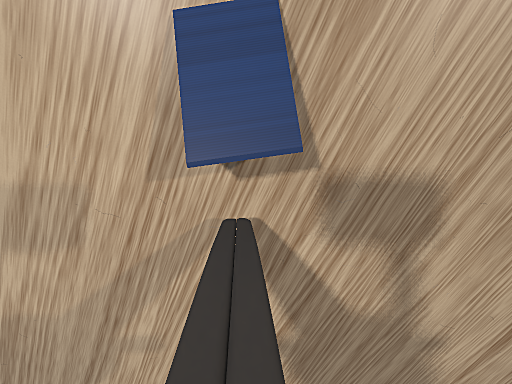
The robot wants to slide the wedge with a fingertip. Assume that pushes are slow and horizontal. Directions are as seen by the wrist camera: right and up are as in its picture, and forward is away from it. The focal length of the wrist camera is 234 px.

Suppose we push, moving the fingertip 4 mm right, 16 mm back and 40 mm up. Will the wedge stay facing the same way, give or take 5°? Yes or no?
Yes

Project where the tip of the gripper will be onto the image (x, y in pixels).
(242, 134)

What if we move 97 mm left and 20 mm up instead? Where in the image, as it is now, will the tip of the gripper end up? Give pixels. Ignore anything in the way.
(47, 182)
